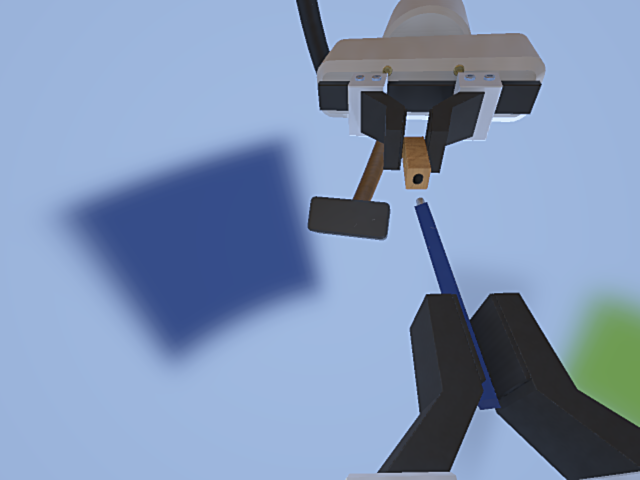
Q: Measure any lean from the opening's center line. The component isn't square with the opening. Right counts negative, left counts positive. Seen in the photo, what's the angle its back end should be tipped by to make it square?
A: 7°
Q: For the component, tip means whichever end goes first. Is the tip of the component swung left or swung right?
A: It's swung left.
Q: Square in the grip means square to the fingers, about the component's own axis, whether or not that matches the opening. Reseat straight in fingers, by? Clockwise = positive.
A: +28°
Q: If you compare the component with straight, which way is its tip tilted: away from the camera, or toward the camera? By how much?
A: Toward the camera, 5 degrees
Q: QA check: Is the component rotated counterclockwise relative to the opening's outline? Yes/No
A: Yes
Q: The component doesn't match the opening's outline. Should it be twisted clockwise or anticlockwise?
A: clockwise
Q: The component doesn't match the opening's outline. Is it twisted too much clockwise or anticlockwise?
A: anticlockwise
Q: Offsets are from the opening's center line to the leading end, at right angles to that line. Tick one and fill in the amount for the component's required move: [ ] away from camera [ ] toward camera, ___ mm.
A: Toward camera, 1.7 mm
